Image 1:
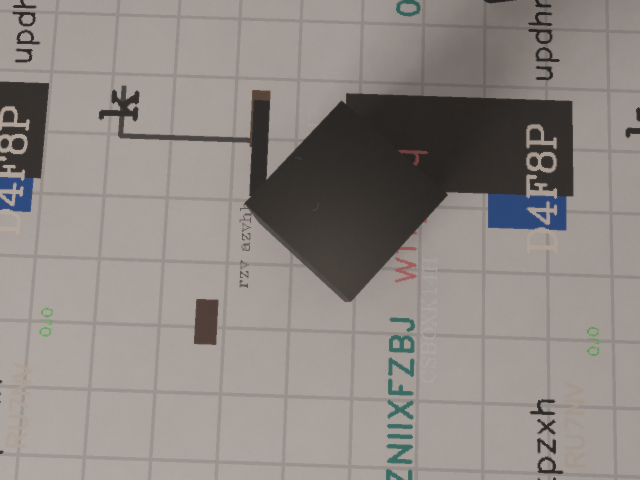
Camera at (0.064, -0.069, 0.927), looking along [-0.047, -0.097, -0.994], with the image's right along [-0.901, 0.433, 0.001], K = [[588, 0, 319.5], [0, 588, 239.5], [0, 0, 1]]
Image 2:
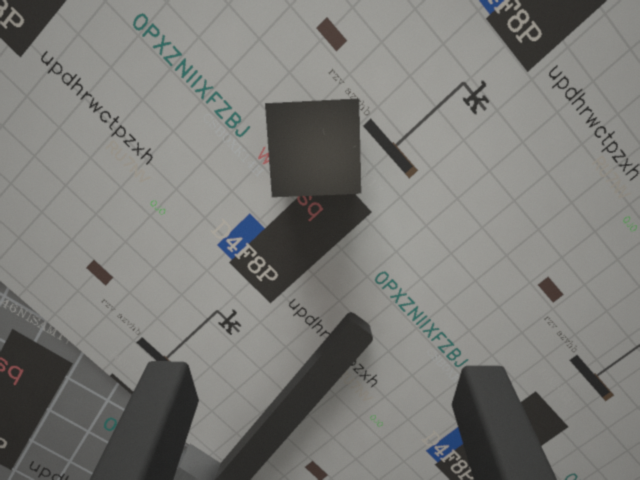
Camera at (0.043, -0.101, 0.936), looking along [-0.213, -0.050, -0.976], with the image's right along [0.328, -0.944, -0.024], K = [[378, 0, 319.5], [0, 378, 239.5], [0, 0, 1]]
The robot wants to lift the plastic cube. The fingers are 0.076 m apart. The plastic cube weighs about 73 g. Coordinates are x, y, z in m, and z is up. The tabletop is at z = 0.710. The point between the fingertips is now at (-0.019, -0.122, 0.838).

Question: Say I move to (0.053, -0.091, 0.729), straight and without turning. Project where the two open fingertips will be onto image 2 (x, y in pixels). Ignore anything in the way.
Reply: (245, 131) and (389, 131)

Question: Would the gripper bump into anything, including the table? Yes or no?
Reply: No

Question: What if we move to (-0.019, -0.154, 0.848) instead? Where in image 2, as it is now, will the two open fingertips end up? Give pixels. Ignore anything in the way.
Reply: (297, 442) and (583, 447)

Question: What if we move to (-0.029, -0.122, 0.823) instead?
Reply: (202, 381) and (429, 384)
